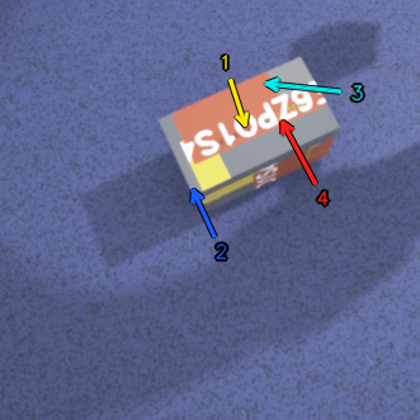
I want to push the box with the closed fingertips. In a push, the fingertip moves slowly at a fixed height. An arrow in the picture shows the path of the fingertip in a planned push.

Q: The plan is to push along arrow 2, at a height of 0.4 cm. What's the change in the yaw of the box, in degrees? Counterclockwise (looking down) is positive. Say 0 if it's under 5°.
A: -27

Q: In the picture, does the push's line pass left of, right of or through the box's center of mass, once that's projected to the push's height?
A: Left of it

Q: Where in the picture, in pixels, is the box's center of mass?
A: (249, 138)

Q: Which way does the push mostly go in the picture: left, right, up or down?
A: up

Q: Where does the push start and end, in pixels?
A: From (214, 236) to (193, 190)
